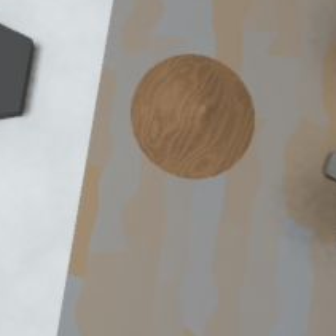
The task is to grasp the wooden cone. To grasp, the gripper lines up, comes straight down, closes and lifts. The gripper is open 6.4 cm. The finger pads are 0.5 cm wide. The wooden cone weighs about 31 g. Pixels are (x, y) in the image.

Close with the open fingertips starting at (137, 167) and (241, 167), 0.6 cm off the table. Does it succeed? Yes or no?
No
